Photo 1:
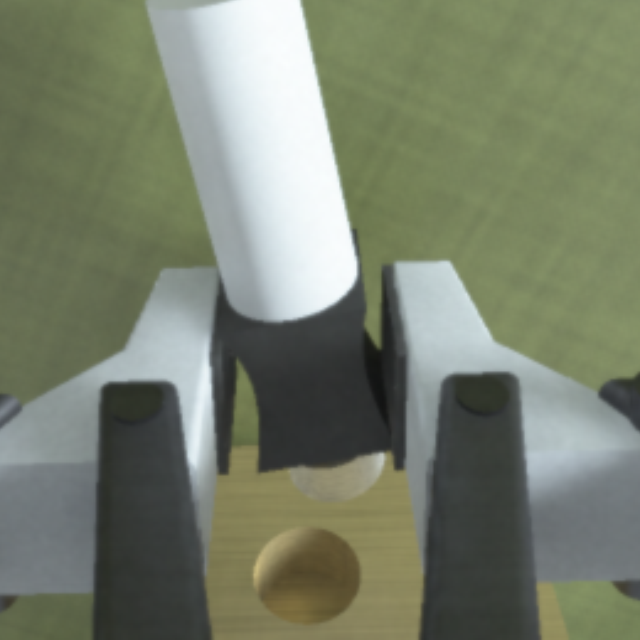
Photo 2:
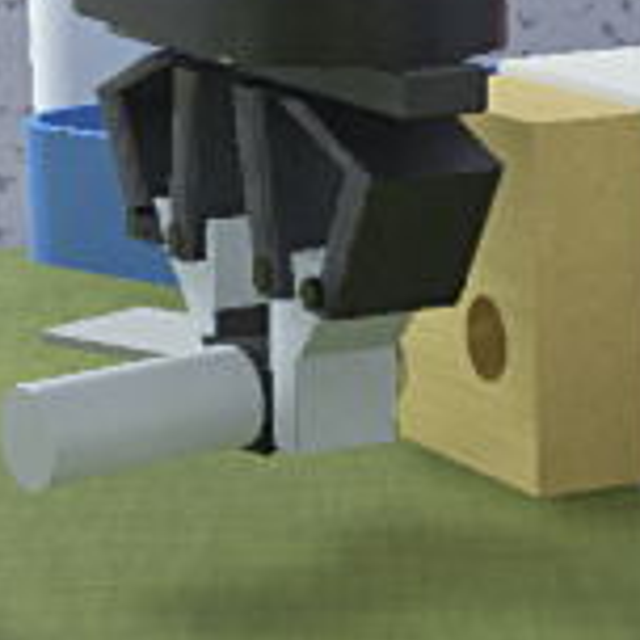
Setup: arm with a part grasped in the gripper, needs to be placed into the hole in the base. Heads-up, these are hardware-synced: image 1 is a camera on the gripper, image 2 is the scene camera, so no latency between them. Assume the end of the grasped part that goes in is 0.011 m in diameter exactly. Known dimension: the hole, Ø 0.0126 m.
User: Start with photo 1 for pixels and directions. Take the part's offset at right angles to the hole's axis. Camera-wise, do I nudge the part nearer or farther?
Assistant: nearer
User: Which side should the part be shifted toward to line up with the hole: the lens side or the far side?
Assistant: the lens side
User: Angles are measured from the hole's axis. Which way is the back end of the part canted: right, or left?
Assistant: It's canted left.
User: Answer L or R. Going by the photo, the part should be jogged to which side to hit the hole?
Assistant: L
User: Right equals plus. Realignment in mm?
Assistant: -3.9 mm
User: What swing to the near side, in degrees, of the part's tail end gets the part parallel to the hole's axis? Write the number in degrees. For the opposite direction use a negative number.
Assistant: 1
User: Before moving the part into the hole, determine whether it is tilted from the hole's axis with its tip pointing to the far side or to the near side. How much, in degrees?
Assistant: near side, 1°
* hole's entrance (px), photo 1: (307, 573)
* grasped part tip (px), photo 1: (337, 464)
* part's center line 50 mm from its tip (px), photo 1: (238, 62)
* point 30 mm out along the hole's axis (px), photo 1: (299, 365)
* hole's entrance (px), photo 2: (486, 339)
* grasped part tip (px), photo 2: (385, 363)
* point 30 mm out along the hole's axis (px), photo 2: (291, 364)
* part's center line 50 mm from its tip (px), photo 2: (78, 428)
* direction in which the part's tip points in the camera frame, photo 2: [0.81, -0.18, 0.56]
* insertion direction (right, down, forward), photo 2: [0.90, -0.12, 0.42]
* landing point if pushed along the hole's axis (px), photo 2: (473, 351)
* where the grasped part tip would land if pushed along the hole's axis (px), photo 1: (339, 553)
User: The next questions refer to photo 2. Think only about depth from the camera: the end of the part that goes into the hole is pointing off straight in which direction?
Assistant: Away from the camera
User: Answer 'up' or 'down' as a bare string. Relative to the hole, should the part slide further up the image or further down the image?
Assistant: up
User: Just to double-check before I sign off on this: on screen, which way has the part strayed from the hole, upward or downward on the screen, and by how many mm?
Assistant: Downward, 1.5 mm
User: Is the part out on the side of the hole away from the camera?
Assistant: Yes
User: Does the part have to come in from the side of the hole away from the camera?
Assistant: Yes
